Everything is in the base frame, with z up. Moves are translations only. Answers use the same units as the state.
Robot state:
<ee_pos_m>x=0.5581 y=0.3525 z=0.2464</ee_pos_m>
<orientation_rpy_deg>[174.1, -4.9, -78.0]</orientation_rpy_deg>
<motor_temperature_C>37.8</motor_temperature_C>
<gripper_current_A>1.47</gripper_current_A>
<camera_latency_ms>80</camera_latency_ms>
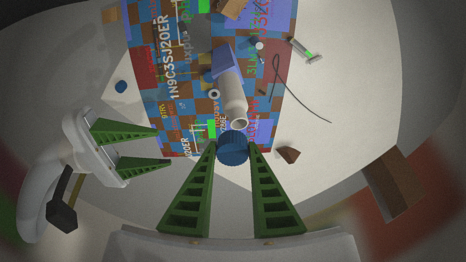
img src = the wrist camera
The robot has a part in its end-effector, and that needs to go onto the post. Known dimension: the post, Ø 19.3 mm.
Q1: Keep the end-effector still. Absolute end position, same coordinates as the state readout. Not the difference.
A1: x=0.5581 y=0.3525 z=0.2464
